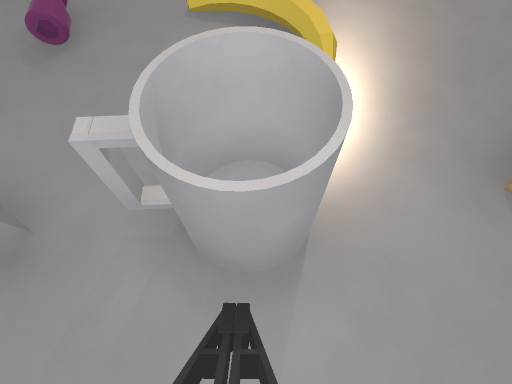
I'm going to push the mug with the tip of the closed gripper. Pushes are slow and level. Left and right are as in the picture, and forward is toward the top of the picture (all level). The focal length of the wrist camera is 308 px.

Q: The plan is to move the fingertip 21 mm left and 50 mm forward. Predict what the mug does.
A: It slides, and turns clockwise by about 20° (seen from above).

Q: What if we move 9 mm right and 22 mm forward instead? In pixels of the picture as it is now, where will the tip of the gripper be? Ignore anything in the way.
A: (257, 259)

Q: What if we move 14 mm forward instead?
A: (237, 277)

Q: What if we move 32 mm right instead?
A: (314, 311)

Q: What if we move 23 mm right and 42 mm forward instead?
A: (285, 220)

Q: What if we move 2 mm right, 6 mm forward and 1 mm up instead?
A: (240, 296)

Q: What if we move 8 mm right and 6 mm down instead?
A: (256, 313)
